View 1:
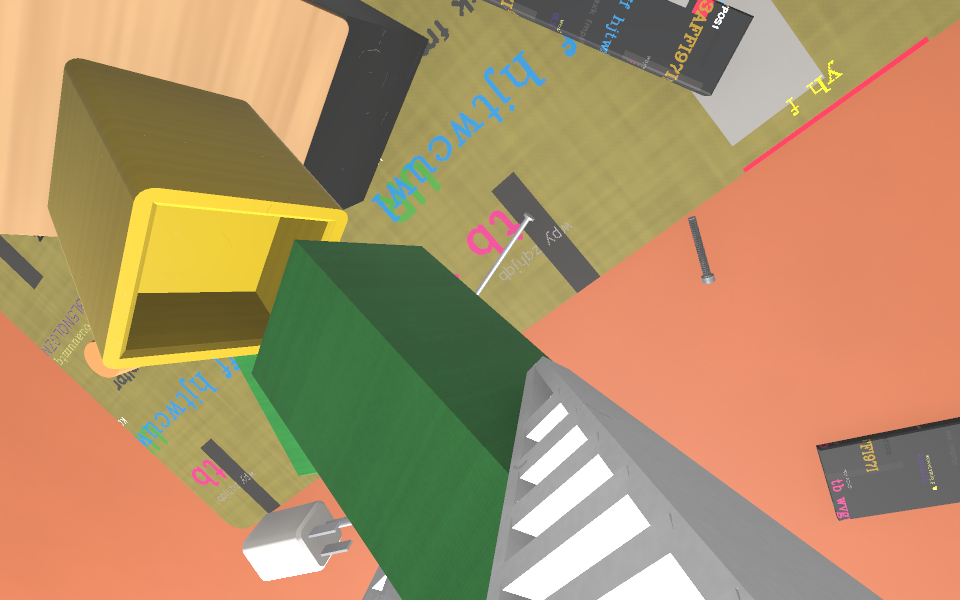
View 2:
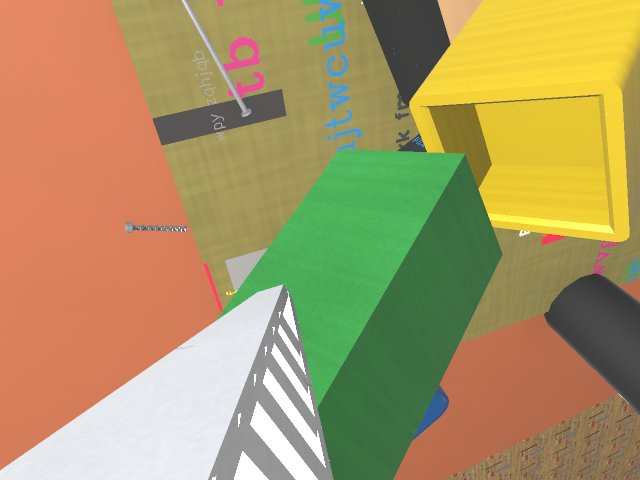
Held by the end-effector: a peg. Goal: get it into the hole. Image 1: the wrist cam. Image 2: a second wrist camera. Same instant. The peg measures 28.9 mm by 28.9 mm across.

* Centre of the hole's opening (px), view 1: (234, 285)
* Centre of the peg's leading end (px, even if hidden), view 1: (338, 302)
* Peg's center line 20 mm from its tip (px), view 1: (394, 366)
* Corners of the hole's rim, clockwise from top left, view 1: (159, 208), (330, 224), (286, 339), (126, 354)
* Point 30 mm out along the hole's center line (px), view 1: (305, 402)
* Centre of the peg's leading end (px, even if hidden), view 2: (423, 197)
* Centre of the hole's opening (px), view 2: (516, 169)
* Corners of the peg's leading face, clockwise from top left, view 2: (349, 149), (463, 153), (498, 245), (394, 227)
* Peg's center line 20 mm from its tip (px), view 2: (378, 272)
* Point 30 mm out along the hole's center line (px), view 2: (452, 292)
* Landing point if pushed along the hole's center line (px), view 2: (438, 171)
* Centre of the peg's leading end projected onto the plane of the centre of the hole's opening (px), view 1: (320, 279)
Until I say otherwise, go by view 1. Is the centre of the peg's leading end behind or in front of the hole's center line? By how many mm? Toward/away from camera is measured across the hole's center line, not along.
10.2 mm behind
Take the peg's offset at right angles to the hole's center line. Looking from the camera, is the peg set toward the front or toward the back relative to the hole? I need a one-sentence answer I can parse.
It is set toward the back.
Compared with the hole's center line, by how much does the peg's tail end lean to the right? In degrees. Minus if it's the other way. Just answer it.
+3.3
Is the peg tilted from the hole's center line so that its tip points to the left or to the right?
Left
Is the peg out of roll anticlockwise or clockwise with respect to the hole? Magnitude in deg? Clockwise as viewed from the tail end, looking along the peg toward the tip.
0.3 degrees clockwise
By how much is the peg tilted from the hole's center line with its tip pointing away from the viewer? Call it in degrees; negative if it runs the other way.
+1.2
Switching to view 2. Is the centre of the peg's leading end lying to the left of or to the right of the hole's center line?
Left
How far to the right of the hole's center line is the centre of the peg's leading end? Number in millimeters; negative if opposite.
-13.3
